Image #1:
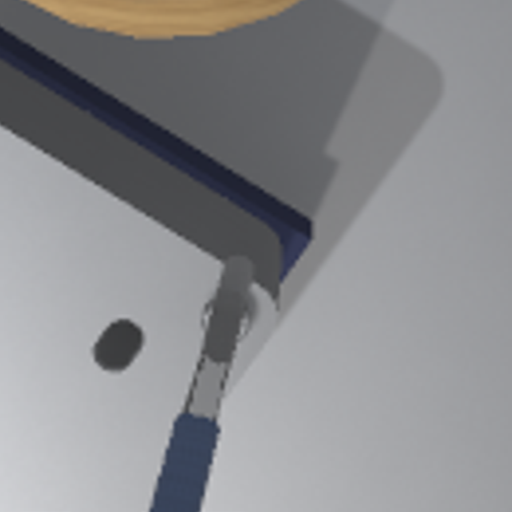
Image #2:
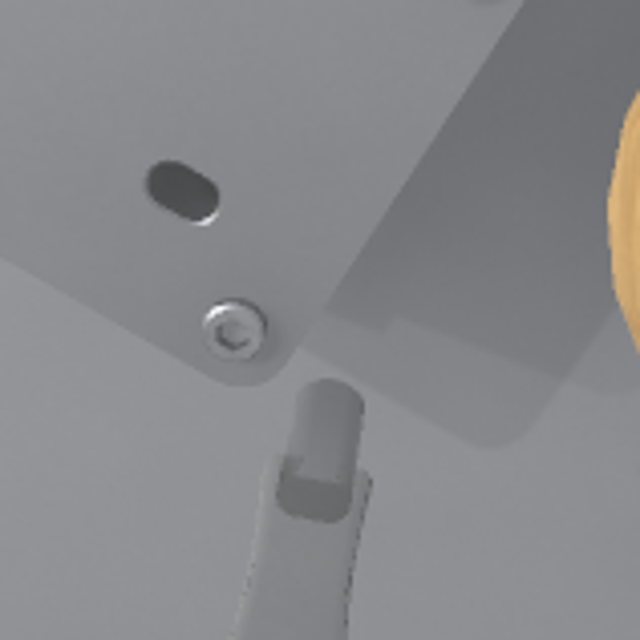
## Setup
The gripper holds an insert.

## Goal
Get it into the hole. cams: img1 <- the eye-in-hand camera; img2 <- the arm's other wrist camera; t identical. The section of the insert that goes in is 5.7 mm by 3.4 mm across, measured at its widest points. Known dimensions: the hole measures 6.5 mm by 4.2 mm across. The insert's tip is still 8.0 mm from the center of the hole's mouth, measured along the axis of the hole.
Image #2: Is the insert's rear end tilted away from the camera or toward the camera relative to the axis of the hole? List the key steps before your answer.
If it were straight, the insert would be seen about 28° from end-on
It's seen about 25° from end-on
Its rear end leans 28 - 25 = 3° toward the camera, so its tip points away from the camera
So: Toward
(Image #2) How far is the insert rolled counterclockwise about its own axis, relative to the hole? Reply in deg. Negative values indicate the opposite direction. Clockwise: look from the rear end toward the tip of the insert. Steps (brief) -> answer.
Across its tip, its midline runs from (315, 385) to (349, 392)
Matched to the hole, that would run from (317, 380) to (347, 397)
So it's rolled about 20° counterclockwise
So: 20
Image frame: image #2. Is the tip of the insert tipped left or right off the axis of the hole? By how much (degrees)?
Left, 2°
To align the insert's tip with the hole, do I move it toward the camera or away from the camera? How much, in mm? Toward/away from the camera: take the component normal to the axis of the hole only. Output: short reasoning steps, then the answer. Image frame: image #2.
Image #2: tip at (332, 389), hole at (182, 193)
Image #1: tip at (238, 270), hole at (118, 345)
Let g be the gap along the axis, d the offset away from image #2's camera, and s the offset to the right in image #2
s ≈ 17.5 mm
In image #2 it looks 9.5 mm out along the axis: 0.42 g + 0.9 d - 0.09 s = 9.5
In image #1 it looks 11.0 mm across the axis (right is positive): 0.99 d + 0.14 s = 11.0
Solving: g = 7.9 mm, d = 8.6 mm
So: Toward, 8.6 mm
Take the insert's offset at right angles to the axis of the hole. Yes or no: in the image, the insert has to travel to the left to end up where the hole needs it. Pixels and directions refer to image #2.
Yes
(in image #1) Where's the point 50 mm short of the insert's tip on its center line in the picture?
(187, 466)
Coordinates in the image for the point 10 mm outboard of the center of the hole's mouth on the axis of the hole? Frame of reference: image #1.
(109, 384)
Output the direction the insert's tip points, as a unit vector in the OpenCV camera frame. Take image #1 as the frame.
[0.14, -0.25, 0.96]
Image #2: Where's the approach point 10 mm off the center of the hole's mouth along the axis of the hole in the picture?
(160, 239)
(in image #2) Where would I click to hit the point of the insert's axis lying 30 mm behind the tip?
(301, 567)
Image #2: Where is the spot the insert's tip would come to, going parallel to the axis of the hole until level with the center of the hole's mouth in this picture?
(343, 346)
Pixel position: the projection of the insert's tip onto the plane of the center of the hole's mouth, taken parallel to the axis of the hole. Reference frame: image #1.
(242, 242)
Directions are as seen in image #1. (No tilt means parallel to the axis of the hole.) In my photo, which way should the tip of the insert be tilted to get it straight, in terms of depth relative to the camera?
Toward the camera
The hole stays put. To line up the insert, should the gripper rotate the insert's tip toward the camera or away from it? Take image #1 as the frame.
Rotate the tip 2° toward the camera.
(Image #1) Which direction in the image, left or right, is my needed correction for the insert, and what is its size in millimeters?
Left, 11.8 mm
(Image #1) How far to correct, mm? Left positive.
11.8 mm
